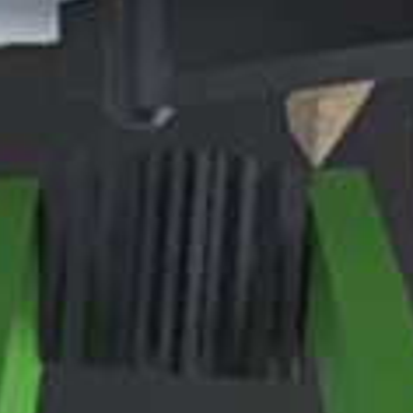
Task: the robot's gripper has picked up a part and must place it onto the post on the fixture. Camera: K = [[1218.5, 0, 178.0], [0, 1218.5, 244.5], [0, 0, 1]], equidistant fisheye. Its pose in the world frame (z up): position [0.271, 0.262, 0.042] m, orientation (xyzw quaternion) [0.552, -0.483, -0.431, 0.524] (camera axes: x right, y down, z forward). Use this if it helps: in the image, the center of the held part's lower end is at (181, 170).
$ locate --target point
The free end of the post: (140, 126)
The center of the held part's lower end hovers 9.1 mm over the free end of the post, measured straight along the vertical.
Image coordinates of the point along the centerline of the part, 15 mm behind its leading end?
(171, 294)
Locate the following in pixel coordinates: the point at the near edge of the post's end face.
(140, 122)
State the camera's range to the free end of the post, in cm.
16.8 cm
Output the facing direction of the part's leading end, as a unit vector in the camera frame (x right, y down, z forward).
[0.07, -0.99, 0.08]
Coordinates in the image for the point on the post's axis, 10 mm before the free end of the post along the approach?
(142, 198)
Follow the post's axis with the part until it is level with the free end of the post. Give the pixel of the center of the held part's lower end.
(178, 95)
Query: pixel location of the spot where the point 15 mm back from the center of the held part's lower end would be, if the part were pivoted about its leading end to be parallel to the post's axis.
(185, 295)
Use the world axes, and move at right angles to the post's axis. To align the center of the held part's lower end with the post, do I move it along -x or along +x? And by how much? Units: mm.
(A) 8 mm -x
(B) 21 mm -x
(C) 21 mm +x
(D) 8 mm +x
B
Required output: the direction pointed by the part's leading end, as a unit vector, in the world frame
[0.02, -0.10, -0.99]
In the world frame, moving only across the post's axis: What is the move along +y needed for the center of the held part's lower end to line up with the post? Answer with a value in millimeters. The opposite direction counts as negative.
+2
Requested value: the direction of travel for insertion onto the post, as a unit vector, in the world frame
[0.00, 0.00, -1.00]
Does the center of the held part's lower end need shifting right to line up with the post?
no
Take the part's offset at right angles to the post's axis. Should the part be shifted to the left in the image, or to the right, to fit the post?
It should be shifted to the left.
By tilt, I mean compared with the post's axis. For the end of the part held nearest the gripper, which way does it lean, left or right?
left
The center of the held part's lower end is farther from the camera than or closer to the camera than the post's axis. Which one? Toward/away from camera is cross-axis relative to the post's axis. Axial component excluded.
closer
